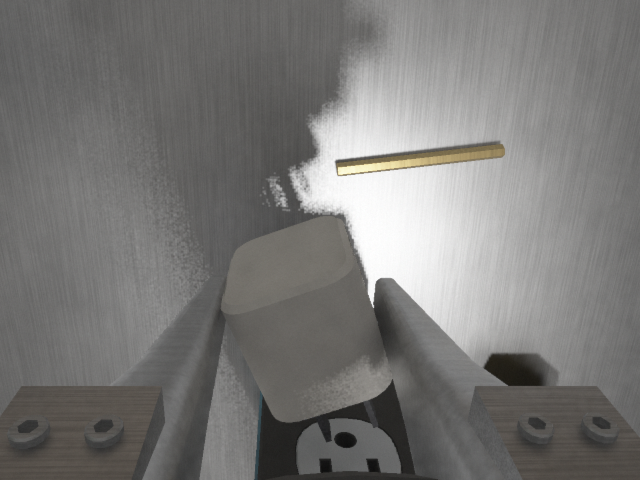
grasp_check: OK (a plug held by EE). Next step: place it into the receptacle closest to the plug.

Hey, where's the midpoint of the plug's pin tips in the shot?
[349, 413]
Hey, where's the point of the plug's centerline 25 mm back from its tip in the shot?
[319, 340]
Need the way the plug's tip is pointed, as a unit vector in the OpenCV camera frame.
[0.32, 0.86, 0.39]
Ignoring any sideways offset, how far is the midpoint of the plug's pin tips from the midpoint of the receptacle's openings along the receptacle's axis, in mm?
10.6 mm
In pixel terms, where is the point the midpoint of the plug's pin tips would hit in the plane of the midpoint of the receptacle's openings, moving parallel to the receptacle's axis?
[346, 444]
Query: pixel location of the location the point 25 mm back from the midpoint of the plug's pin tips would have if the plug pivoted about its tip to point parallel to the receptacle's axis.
[357, 332]
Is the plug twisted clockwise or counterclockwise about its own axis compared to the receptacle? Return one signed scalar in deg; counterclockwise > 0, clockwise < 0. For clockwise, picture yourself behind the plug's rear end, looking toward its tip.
-1
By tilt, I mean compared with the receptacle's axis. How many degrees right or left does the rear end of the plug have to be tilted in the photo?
22° right.
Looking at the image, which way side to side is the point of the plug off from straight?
Right
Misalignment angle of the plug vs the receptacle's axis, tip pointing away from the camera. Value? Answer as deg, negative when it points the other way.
7
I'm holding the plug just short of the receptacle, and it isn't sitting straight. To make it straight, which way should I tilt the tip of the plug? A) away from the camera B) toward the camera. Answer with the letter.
B
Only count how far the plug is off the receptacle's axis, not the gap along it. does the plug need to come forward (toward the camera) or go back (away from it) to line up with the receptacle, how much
forward, 4.1 mm
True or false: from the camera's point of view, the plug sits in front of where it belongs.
False
